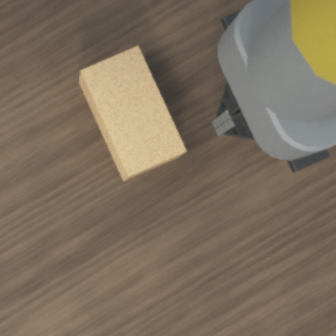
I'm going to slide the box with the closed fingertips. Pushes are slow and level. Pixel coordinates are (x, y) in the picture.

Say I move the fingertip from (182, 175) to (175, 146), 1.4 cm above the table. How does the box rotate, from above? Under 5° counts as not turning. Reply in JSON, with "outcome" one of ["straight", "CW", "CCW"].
{"outcome": "CCW"}
